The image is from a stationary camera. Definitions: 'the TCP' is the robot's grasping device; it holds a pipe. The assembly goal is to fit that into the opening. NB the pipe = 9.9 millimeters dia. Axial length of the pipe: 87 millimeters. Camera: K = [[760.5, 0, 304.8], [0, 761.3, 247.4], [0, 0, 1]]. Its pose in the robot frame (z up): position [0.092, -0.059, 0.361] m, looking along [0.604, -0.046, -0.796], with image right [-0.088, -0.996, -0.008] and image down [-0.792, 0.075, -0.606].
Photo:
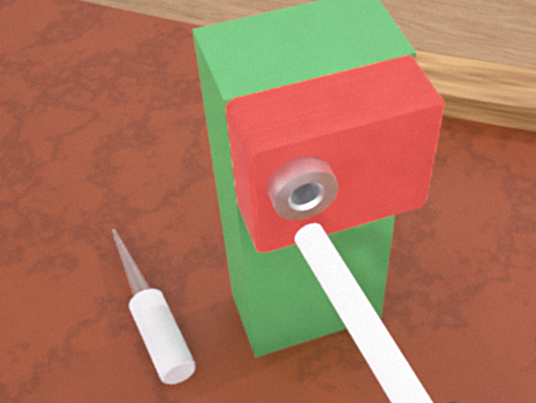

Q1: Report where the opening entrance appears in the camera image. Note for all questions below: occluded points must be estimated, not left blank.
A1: (306, 196)

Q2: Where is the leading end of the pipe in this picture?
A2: (308, 234)

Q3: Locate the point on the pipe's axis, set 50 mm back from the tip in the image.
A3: (380, 352)

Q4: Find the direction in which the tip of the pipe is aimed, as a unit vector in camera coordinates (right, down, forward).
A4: [-0.43, -0.72, 0.55]

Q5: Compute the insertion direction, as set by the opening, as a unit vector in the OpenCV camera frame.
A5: [-0.34, -0.75, 0.57]

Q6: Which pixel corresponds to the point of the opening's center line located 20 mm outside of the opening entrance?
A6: (327, 240)

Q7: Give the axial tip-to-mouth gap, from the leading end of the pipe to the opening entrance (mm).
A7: 11.5 mm

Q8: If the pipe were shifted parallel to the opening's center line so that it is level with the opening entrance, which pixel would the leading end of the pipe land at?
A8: (296, 209)

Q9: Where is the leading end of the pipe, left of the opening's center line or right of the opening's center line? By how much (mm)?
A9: Left, 5.0 mm

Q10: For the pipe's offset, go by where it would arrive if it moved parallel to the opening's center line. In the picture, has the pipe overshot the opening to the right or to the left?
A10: It has overshot to the left.

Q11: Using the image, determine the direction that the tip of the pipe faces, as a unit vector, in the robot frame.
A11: [0.94, 0.35, 0.00]

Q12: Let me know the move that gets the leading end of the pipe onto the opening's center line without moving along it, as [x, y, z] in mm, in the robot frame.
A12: [0.9, -3.5, 5.5]

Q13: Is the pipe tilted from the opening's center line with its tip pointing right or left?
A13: Left

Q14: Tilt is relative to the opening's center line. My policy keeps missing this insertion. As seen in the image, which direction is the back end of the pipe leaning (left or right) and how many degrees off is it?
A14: Right, 5 degrees

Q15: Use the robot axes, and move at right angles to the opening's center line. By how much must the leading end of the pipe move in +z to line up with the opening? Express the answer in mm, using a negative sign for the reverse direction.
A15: 5.5

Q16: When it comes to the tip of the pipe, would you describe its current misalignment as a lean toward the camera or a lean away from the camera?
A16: Toward

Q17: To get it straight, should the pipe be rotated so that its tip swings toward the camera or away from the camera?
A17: Away from the camera

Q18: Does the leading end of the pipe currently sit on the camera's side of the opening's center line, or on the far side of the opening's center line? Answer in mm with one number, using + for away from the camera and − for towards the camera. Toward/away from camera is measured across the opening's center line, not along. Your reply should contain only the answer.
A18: 4.3

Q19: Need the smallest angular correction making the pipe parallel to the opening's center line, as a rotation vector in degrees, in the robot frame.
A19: [0, 0, -6]

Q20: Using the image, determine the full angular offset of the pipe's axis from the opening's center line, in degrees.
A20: 6°
